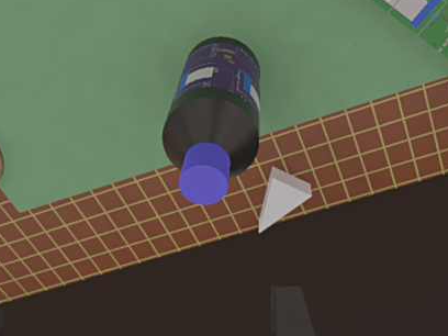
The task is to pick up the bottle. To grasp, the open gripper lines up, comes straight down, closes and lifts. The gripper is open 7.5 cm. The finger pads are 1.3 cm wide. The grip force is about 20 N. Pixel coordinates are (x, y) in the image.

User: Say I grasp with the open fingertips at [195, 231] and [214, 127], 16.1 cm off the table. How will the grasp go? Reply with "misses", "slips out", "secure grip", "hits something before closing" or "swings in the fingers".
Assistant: secure grip
